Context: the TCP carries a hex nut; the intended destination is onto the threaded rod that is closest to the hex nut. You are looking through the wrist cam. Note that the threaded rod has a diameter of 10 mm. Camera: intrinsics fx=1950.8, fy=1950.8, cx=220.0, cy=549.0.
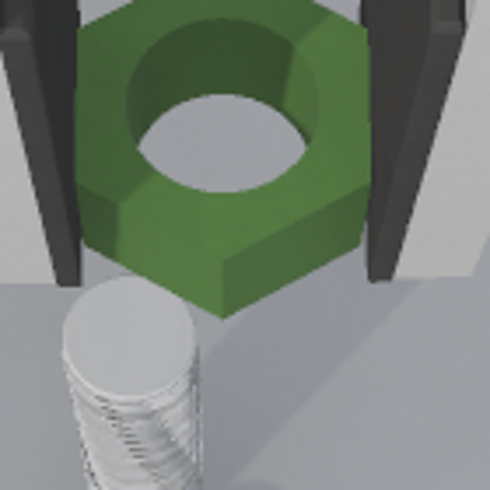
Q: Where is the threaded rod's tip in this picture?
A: (130, 335)

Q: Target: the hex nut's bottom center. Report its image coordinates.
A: (222, 175)

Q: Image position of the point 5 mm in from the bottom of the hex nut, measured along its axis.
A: (222, 134)

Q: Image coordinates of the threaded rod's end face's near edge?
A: (132, 399)

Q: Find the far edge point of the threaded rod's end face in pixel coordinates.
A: (127, 273)

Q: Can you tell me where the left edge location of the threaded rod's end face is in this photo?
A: (62, 339)

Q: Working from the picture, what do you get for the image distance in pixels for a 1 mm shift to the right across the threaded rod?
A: 14.2

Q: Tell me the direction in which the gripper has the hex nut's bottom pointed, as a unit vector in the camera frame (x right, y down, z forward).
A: [0.00, 0.27, 0.96]

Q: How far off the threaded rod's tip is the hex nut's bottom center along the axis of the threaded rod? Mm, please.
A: 24 mm

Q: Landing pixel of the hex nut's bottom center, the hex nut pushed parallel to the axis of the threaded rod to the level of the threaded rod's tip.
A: (221, 332)

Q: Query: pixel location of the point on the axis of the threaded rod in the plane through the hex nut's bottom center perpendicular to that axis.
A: (112, 179)

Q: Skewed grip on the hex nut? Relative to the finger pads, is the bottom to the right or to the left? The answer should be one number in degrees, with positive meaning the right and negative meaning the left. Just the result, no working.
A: 0

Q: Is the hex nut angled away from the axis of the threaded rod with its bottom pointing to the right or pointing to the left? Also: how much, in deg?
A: 0°

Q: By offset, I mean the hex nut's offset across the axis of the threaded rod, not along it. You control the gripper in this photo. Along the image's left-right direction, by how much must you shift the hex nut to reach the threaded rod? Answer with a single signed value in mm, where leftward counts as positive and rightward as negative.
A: +6 mm

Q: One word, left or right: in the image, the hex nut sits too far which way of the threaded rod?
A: right

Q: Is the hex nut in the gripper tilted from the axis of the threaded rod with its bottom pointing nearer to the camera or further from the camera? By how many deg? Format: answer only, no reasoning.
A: 0°
